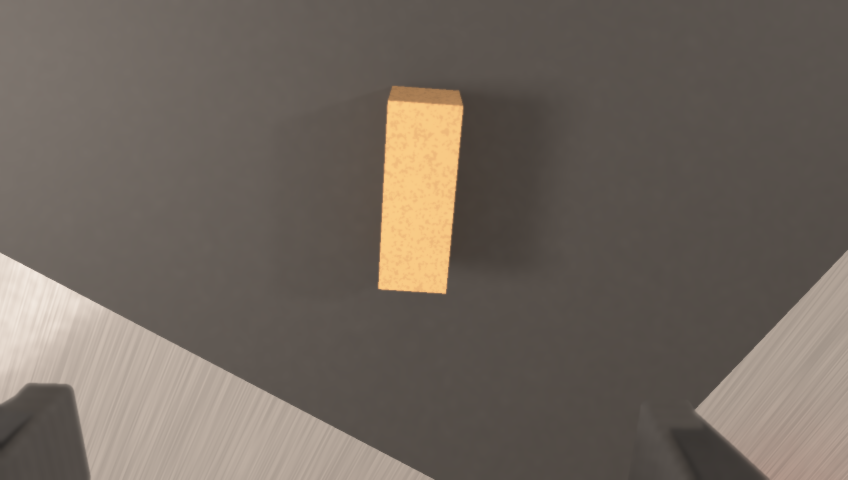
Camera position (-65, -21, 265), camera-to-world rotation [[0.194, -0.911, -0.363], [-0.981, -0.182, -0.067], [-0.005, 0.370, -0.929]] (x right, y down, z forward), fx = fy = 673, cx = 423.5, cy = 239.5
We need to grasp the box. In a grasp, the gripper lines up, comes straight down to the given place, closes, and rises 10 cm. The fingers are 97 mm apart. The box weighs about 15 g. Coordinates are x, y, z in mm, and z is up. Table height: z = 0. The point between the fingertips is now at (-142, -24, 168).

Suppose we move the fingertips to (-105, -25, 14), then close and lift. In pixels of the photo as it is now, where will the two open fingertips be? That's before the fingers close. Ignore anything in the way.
(286, 87) and (548, 94)

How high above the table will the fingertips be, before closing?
14 mm

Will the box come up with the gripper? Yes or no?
Yes

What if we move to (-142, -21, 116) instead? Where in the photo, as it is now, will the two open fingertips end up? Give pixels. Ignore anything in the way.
(172, 299) and (564, 309)

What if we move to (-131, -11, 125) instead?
(117, 266) and (541, 277)
